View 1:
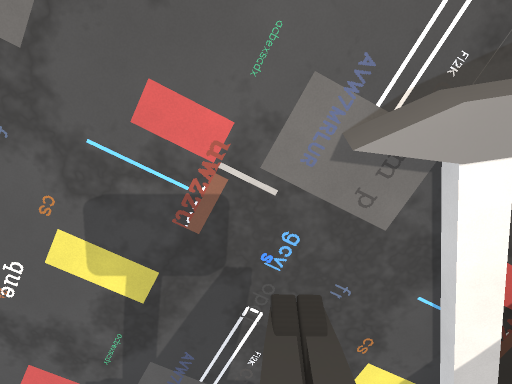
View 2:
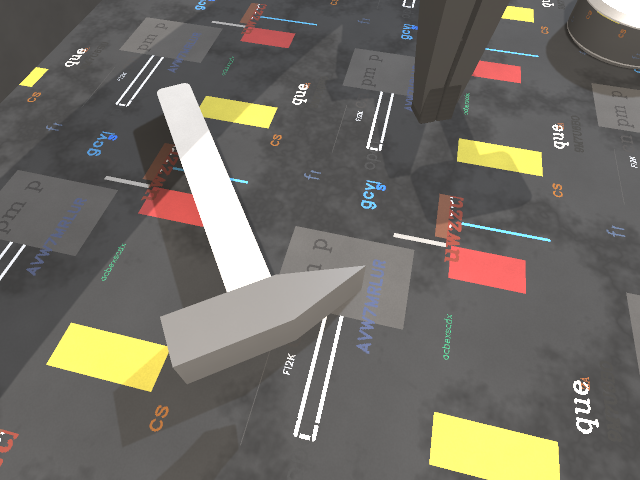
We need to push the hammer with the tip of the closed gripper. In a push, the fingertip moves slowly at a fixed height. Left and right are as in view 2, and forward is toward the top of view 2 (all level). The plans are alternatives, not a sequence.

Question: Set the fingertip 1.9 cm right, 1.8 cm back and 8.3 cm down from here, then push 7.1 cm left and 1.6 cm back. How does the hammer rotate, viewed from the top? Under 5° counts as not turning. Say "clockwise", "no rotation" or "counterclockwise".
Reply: no rotation

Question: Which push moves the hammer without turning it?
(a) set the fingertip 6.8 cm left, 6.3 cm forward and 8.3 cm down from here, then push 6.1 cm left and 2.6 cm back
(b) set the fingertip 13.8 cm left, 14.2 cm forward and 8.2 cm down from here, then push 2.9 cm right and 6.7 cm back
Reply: (b)

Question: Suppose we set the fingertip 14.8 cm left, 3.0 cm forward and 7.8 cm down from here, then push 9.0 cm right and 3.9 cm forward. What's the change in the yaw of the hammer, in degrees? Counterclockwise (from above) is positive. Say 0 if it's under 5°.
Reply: -37

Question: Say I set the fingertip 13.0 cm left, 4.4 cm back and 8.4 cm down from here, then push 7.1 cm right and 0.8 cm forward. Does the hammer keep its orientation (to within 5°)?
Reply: No.

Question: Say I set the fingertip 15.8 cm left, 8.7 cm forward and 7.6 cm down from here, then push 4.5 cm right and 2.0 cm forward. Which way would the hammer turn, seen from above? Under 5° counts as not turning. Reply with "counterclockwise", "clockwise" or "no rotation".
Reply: clockwise

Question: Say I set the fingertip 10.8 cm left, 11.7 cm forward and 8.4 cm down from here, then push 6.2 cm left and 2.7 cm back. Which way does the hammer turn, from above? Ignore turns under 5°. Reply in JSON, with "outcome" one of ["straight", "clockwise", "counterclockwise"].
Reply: {"outcome": "counterclockwise"}

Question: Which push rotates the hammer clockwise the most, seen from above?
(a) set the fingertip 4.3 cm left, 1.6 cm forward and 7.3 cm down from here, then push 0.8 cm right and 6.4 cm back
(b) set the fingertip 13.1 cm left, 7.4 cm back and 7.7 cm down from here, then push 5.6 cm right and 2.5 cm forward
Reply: (a)

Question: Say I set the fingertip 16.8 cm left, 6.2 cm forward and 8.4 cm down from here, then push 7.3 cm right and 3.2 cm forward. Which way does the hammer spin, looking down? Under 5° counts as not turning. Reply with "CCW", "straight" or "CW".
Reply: CW

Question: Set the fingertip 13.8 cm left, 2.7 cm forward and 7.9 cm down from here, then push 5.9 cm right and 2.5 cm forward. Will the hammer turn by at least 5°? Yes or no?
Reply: Yes

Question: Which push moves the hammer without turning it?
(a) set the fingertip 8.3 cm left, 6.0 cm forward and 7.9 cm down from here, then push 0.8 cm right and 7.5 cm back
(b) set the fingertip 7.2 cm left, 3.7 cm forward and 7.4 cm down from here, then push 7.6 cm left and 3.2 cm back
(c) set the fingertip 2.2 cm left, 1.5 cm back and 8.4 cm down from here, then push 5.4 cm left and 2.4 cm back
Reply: (c)

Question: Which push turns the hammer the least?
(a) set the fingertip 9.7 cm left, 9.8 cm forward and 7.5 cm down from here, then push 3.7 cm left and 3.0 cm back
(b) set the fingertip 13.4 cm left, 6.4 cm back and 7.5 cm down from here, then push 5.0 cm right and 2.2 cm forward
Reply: (b)
